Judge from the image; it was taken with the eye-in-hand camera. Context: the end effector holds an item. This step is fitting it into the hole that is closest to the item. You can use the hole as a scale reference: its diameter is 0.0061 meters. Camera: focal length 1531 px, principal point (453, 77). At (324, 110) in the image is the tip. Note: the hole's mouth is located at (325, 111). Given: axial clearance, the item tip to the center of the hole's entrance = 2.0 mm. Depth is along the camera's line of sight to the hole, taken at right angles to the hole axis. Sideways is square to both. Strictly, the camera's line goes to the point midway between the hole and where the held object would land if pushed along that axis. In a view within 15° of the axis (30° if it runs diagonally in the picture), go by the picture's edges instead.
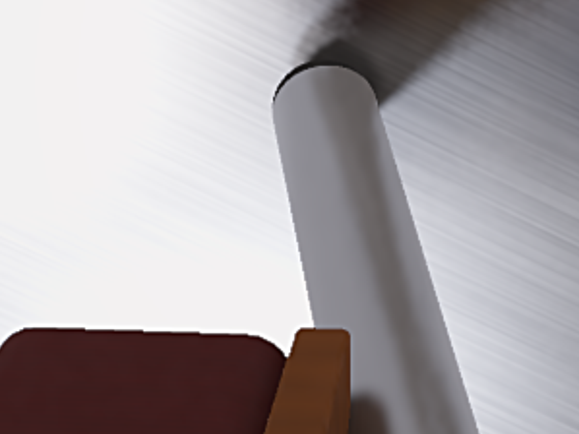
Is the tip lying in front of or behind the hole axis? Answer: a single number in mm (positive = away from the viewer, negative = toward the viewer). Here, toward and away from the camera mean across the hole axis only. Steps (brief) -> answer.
Tip at (324, 110), hole at (325, 111)
Gap along the axis ≈ 2.0 mm
Pushed straight in, it lands at (329, 99)
Its miss has a component of 12.6 px toward the viewer
Scale that way ≈ 16.5 px/mm
Offset = 12.6 / 16.5 = 0.8 mm
Answer: -0.8
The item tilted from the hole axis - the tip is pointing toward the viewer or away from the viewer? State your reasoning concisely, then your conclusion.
Tip at (324, 110)
20 mm back along its center line: (384, 348)
If it were straight, that would be at (267, 261)
The difference has a component of 54.3 px away from the viewer
At about 20.54 px/mm, that's 54.3 / 20.54 = 2.6 mm
Its back end leans asin(2.6 / 20) = 7° that way, so its tip points toward the viewer
Answer: toward
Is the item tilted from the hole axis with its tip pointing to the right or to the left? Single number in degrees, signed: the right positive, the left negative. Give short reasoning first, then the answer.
Tip at (324, 110)
20 mm back along its center line: (384, 348)
If it were straight, that would be at (267, 261)
The difference has a component of 142.1 px to the right
At about 22.71 px/mm, that's 142.1 / 22.71 = 6.3 mm
Its back end leans asin(6.3 / 20) = 18° that way, so its tip points to the left
Answer: -18
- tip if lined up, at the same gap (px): (321, 123)
